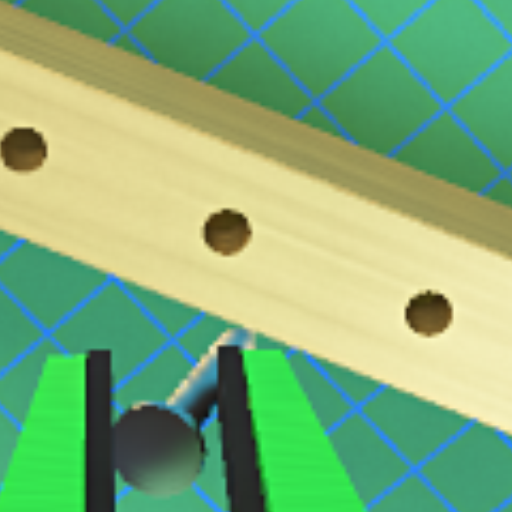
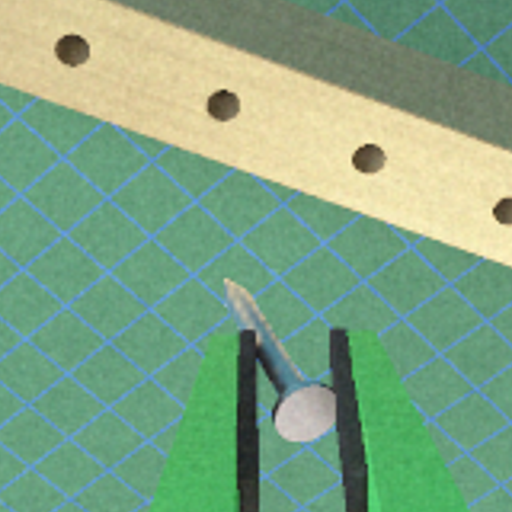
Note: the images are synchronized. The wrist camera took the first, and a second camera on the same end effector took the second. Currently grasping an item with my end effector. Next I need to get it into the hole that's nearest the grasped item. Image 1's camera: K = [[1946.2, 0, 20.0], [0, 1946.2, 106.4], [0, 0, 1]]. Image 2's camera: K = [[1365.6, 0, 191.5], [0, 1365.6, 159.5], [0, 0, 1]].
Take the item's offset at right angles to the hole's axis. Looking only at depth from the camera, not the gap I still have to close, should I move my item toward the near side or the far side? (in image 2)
Toward the near side.
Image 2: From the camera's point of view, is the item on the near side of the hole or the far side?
The far side.
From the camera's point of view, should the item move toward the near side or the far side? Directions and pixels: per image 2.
Toward the near side.
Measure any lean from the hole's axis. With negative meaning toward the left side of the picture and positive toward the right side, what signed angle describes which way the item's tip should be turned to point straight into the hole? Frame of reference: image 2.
+18°
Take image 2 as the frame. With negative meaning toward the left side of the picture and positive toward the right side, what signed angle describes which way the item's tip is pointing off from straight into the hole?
-18°
